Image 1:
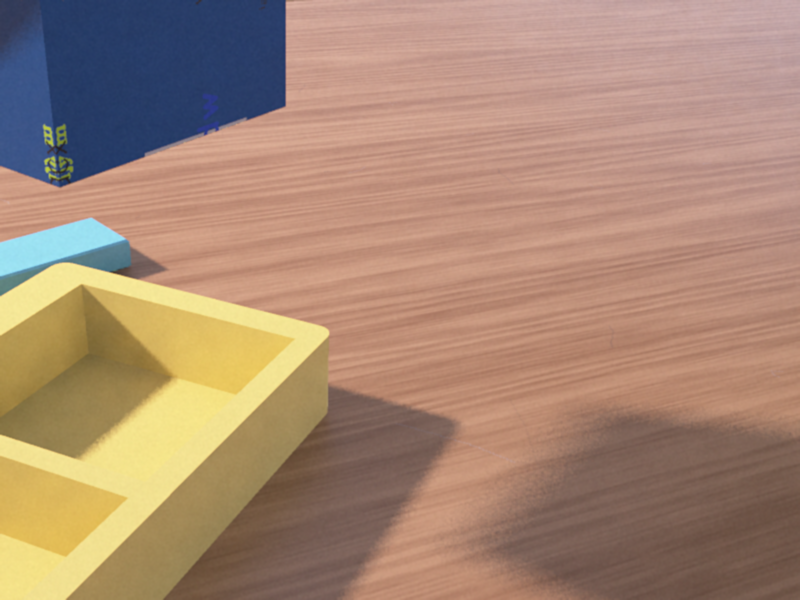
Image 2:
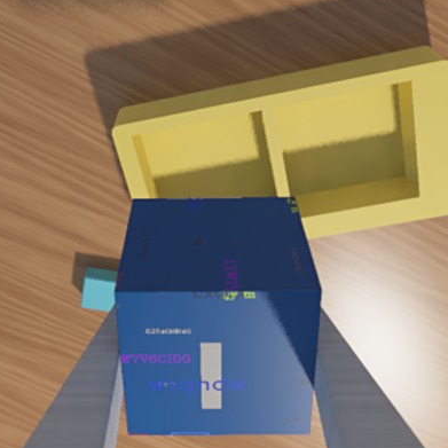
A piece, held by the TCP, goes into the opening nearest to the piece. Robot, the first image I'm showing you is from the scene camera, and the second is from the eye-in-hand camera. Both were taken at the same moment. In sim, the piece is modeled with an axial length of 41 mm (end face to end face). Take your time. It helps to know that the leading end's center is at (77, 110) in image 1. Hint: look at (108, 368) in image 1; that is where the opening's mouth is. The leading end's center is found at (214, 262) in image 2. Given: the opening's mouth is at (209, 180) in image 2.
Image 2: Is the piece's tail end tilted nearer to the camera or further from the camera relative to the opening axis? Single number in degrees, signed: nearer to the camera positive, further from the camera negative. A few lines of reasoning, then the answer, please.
Leading end at (214, 262)
30 mm back along its center line: (216, 333)
If it were straight, that would be at (216, 333)
The difference has a component of 0.0 px nearer to the camera
At about 2.8 px/mm, that's 0.0 / 2.8 = 0.0 mm
Its tail end leans asin(0.0 / 30) = 0° that way
So: 0
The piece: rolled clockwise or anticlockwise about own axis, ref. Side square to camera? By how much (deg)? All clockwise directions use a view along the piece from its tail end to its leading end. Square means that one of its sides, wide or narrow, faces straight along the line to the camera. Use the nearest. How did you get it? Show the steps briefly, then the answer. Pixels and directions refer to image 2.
Across its leading end, its midline runs from (137, 263) to (290, 262)
Square to the camera, that would run from (137, 265) to (290, 260)
So it's rolled about 1° clockwise
So: clockwise, 1°
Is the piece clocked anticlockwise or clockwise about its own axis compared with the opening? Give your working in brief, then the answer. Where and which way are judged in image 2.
Across its leading end, its midline runs from (137, 263) to (290, 262)
Matched to the opening, that would run from (140, 275) to (289, 249)
So it's rolled about 11° clockwise
So: clockwise
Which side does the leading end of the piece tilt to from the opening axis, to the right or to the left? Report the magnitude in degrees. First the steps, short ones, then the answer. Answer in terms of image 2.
Leading end at (214, 262)
30 mm back along its center line: (216, 333)
If it were straight, that would be at (216, 333)
The difference has a component of 0.0 px to the right
At about 3.68 px/mm, that's 0.0 / 3.68 = 0.0 mm
Its tail end leans asin(0.0 / 30) = 0° that way
So: 0°
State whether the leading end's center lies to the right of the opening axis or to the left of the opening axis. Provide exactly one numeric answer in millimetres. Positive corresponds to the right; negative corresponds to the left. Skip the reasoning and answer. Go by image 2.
0.5
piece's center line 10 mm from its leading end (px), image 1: (71, 50)
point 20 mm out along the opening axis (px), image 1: (100, 272)
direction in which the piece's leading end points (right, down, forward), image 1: [-0.05, 0.88, 0.47]
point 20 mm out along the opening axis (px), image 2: (210, 207)
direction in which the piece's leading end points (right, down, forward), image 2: [0.01, -0.39, 0.92]
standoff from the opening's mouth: 50.1 mm
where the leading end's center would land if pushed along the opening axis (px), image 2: (210, 183)
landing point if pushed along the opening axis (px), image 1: (101, 366)
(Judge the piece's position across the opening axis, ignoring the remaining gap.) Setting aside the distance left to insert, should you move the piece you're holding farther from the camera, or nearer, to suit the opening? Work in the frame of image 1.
Nearer
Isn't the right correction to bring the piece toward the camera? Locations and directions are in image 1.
Yes
